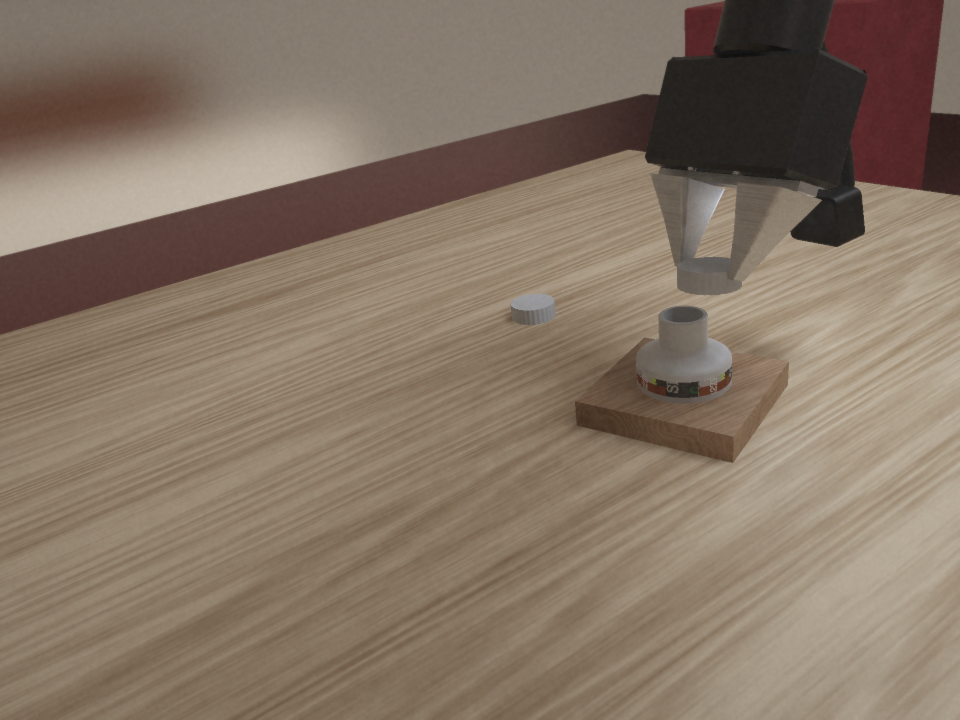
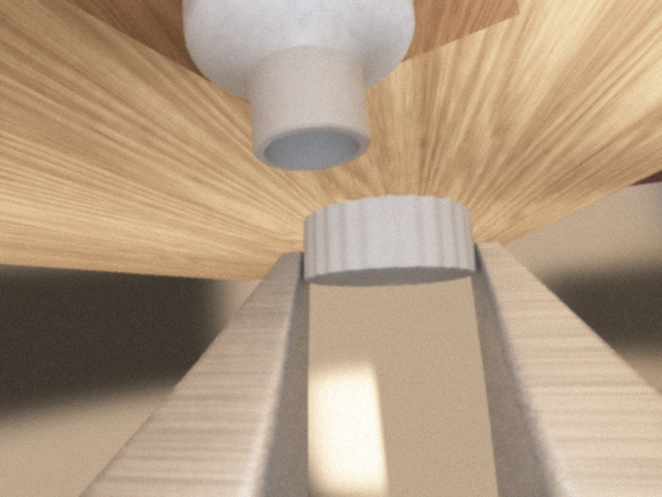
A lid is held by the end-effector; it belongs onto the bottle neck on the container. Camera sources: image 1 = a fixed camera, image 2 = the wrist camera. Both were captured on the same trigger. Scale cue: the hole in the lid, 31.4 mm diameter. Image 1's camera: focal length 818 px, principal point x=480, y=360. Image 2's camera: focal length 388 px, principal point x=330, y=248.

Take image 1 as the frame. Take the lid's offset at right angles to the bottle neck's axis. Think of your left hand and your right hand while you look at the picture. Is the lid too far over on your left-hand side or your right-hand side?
It's too far over on the right-hand side.

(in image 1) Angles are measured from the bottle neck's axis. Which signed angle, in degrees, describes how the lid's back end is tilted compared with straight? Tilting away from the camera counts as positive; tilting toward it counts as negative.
+5°

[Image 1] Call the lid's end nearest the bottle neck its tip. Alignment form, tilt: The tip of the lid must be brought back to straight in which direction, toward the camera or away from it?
The tip must be brought back 5° away from the camera.

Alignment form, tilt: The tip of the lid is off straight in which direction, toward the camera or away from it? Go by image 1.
The tip is off straight by 5° toward the camera.

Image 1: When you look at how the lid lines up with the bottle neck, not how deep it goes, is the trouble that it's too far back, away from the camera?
No

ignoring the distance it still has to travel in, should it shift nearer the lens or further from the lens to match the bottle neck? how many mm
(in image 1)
further from the lens, 7.2 mm

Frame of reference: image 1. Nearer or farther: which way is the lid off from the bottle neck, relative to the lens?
Nearer
